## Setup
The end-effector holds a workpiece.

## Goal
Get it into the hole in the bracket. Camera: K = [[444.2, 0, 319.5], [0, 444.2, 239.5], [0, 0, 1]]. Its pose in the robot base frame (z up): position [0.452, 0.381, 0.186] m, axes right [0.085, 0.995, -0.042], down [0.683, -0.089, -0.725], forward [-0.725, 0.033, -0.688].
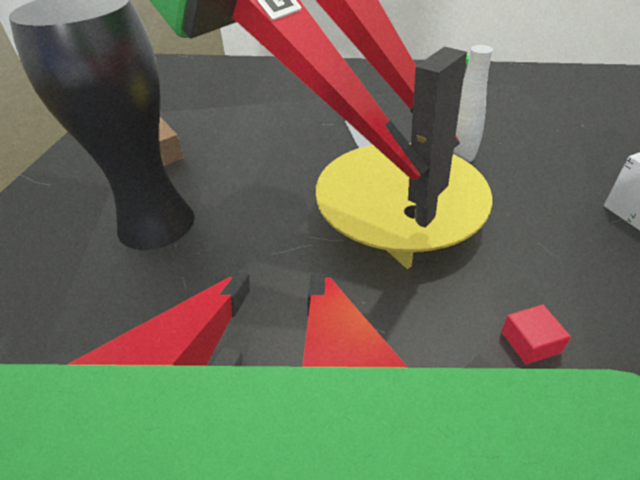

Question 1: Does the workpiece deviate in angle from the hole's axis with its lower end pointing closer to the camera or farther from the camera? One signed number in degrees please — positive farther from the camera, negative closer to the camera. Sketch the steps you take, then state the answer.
Lower end at (425, 221)
50 mm back along its center line: (433, 141)
If it were straight, that would be at (438, 138)
The difference has a component of 2.8 px closer to the camera
At about 1.15 px/mm, that's 2.8 / 1.15 = 2.4 mm
Its top leans asin(2.4 / 50) = 3° that way, so its lower end points farther from the camera
So: 3

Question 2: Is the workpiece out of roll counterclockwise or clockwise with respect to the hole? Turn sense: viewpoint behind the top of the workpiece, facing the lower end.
counterclockwise

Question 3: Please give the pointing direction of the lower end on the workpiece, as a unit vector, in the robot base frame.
[-0.03, 0.06, -1.00]

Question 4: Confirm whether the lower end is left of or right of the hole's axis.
right

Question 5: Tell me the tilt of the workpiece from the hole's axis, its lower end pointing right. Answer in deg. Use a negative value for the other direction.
2

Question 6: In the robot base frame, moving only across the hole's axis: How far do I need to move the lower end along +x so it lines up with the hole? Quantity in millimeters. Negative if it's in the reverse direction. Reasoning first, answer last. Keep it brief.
Move right ≈ -6.3 mm, along [0.33, 0.94, 0.00]
Move farther from the camera ≈ 17.7 mm, along [-0.94, 0.33, 0.00]
x: -6.3 × 0.33 + 17.7 × -0.94 = -18.7 mm
So: -18.7

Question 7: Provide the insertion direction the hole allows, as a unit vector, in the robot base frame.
[0.00, 0.00, -1.00]

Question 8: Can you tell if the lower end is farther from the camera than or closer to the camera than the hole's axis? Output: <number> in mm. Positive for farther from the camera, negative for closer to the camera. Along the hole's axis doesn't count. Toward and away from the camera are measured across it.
-17.7
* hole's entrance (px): (415, 211)
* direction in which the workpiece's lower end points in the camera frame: [0.10, 0.70, 0.71]
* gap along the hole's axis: 8.8 mm
